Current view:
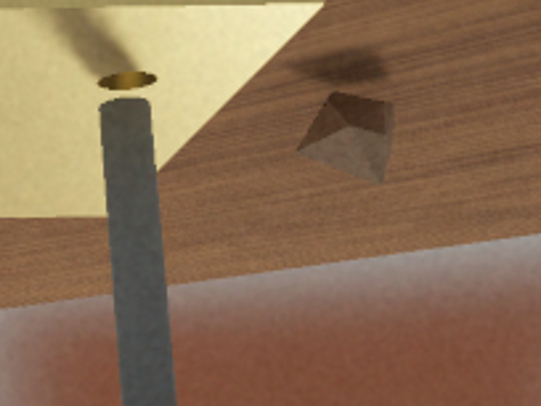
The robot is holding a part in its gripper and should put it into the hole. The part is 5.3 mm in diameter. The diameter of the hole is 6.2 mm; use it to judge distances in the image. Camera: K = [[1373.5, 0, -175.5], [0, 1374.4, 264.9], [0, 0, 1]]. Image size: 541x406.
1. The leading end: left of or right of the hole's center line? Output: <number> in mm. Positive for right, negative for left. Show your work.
Leading end at [124, 106], hole at [127, 81]
Gap along the axis ≈ 2.8 mm
Pushed straight in, it lands at [122, 80]
Its miss has a component of 4.6 px left
Scale that way ≈ 9.8 px/mm
Offset = 4.6 / 9.8 = 0.5 mm
Final answer: -0.5
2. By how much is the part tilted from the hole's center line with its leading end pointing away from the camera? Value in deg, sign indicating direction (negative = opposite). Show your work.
If it were straight, the part would be seen about 74° from end-on
It's seen about 69° from end-on
Its back end leans 74 - 69 = 5° closer to the camera, so its leading end points farther from the camera
Final answer: +5
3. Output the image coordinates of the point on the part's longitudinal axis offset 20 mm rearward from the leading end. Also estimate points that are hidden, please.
[139, 292]
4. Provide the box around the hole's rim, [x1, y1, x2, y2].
[97, 71, 157, 90]
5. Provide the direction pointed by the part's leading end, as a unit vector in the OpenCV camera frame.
[-0.02, -0.96, 0.26]
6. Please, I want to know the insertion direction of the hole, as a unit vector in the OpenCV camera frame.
[-0.02, -0.98, 0.18]
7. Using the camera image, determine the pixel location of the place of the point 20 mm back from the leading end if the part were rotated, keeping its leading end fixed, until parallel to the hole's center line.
[136, 295]
